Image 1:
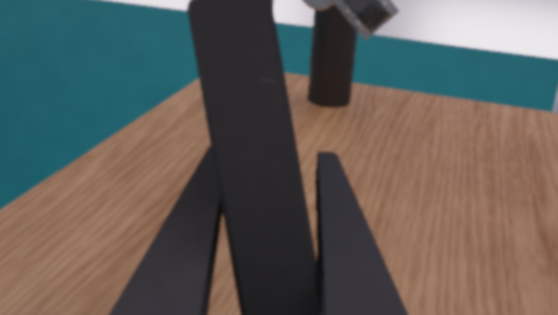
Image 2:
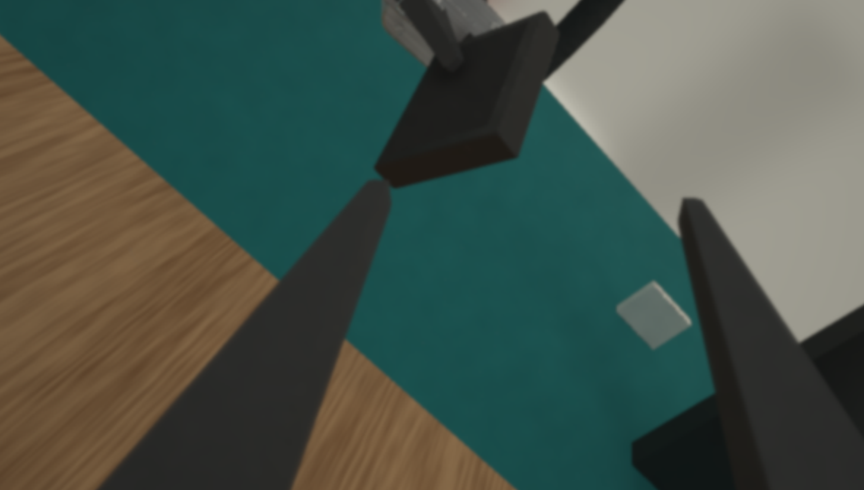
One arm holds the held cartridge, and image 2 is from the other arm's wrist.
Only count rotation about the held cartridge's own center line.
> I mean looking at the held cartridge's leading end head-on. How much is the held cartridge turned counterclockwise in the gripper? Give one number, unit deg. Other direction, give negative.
-13
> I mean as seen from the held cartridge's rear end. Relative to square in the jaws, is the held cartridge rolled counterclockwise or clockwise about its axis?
Counterclockwise
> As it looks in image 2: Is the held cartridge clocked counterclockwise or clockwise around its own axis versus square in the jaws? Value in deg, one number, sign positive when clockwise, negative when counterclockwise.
+13
